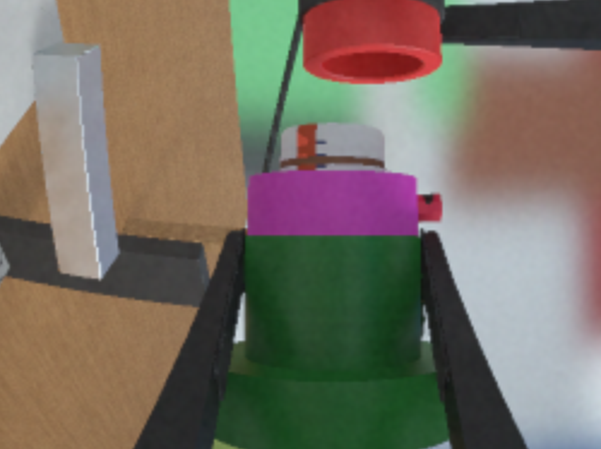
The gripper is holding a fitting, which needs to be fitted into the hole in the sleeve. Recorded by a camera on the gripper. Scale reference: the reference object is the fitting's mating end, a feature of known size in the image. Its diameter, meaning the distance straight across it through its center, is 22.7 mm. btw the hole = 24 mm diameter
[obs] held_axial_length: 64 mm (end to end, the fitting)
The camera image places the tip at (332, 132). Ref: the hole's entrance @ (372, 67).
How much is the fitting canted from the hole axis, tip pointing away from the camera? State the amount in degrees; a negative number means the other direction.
1
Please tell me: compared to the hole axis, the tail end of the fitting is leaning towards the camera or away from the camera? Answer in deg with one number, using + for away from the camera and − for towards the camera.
-1
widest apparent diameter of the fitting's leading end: 98 px
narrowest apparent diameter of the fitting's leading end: 18 px
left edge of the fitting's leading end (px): (284, 132)
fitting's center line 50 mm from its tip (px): (333, 360)
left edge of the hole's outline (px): (322, 67)
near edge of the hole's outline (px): (374, 52)
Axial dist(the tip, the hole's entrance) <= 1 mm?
no
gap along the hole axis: 17 mm
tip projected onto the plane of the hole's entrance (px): (332, 60)
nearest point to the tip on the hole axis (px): (374, 137)
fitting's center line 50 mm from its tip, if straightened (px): (334, 359)
